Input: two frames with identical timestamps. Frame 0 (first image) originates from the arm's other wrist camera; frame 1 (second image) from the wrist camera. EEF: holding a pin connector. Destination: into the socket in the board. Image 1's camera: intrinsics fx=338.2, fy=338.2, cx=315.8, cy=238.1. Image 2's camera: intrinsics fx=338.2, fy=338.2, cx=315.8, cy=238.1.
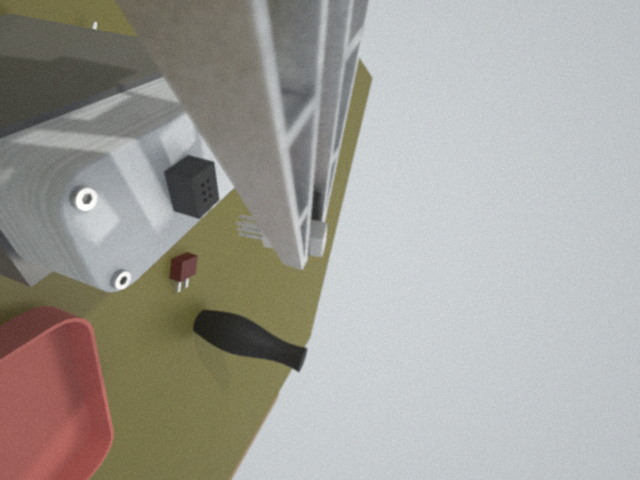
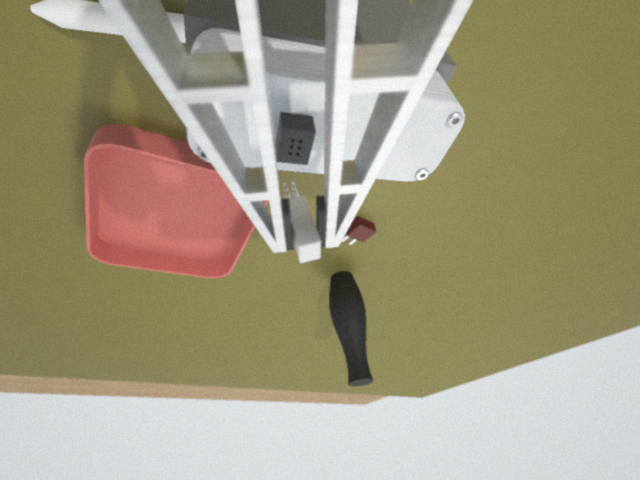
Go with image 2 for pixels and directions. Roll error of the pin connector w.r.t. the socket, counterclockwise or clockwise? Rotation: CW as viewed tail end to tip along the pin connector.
counterclockwise

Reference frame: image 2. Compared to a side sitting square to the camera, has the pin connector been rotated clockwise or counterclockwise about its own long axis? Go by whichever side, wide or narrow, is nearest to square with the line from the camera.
clockwise

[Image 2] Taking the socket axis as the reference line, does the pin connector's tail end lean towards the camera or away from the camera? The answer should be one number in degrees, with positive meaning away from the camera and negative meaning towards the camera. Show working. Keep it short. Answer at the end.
If it were straight, the pin connector would be seen about 44° from end-on
It's seen about 47° from end-on
Its tail end leans 47 - 44 = 3° away from the camera, so its tip points towards the camera
So: 3

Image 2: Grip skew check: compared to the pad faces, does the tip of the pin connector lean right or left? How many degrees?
left, 9°

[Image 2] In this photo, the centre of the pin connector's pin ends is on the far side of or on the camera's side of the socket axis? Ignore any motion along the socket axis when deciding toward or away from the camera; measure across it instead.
far side

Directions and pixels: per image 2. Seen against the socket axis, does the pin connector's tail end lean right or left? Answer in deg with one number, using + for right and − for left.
9

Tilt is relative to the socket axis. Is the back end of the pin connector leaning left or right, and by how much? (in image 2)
Right, 9°

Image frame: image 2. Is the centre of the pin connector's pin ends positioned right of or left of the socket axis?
left

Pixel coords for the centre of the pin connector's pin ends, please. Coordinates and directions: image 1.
(239,225)

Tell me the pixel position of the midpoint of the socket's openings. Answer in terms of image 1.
(206,190)

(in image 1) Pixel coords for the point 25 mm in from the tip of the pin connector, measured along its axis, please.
(323,239)

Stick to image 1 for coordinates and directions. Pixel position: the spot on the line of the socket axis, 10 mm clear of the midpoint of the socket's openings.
(237,199)

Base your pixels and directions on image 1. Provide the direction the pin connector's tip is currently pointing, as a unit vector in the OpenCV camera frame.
[-0.98, -0.17, 0.09]

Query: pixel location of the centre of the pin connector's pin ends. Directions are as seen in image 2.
(289,188)

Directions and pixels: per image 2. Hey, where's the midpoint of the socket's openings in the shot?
(295,147)

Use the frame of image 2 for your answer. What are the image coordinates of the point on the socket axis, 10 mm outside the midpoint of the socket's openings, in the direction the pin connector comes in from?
(297,168)

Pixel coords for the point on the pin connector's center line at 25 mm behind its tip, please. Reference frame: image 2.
(309,251)

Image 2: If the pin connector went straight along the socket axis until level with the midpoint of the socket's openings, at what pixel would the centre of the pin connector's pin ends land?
(287,166)

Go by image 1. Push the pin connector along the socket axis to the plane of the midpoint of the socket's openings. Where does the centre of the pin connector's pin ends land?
(207,215)

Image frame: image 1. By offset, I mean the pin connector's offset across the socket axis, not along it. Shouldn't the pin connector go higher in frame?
Yes

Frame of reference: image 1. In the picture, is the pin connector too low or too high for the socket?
It's too low in the picture.
